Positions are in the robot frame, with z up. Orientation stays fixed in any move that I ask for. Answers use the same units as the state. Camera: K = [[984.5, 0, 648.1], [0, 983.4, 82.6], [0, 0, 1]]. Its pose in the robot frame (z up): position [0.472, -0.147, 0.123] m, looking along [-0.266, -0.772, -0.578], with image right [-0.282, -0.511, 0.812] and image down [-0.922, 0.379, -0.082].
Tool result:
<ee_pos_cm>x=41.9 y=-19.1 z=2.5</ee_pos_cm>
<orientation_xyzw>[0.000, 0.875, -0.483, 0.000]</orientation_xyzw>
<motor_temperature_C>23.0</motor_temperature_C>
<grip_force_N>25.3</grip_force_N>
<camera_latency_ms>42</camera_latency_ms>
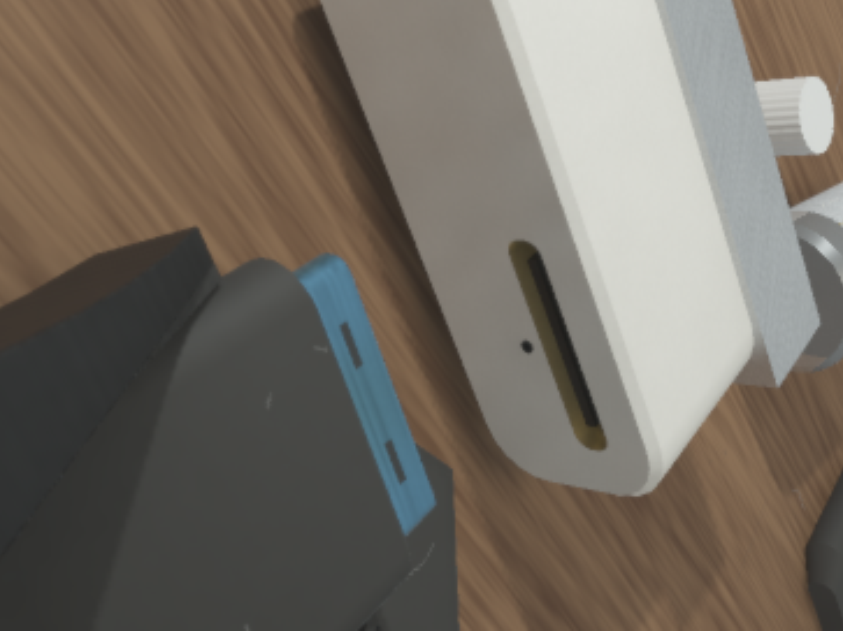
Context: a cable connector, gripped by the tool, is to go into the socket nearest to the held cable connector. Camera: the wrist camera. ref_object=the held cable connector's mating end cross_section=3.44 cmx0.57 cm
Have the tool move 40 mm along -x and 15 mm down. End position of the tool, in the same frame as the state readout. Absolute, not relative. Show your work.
Now at x=41.9 y=-19.1 z=2.5
Move by x=-4.0 y=0.0 z=-1.5
x: 41.9 - 4.0 = 37.9
y: -19.1 + 0.0 = -19.1
z: 2.5 - 1.5 = 1.0
Answer: x=37.9 y=-19.1 z=1.0
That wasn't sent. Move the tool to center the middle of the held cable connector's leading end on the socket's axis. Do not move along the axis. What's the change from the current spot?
x=-1.4 y=0.0 z=0.2
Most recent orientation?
[0.000, 0.875, -0.483, 0.000]
